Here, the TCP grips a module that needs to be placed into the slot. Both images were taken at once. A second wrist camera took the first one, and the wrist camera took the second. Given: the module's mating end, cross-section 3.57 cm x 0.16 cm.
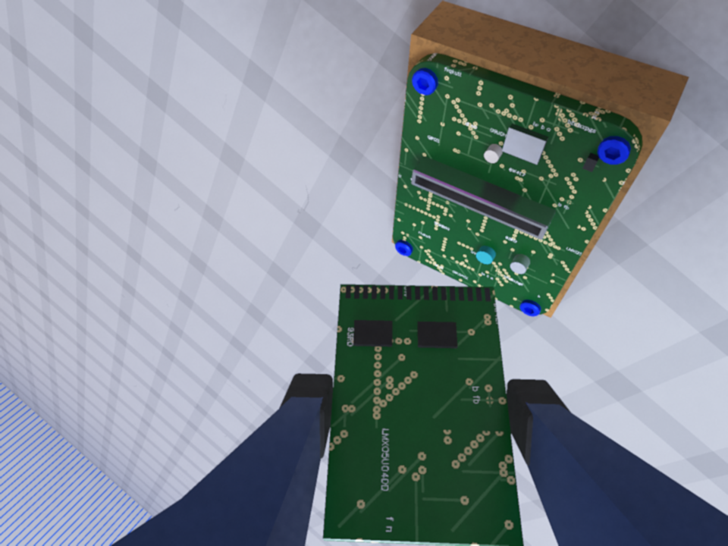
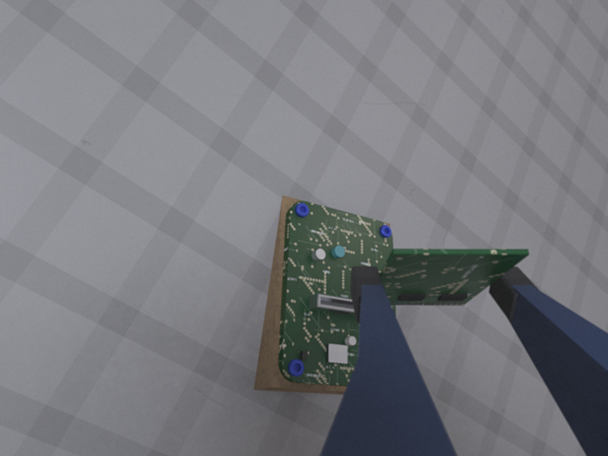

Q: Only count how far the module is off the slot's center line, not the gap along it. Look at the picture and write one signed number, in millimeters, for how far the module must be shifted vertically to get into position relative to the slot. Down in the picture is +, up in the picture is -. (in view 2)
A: -4 mm
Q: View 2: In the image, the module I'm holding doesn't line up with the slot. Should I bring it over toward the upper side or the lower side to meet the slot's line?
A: upper
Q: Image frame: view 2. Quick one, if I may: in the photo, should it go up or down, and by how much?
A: Up, 4 mm
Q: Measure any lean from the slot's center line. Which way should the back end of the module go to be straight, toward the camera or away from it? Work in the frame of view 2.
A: Away from the camera, by 27°.
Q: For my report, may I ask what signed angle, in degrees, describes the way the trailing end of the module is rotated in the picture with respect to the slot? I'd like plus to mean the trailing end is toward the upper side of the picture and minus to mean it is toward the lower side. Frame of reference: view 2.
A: +11°
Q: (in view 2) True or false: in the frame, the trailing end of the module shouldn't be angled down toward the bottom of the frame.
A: False
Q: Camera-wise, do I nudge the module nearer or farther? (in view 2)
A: farther
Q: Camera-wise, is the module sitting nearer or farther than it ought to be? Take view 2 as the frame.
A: nearer
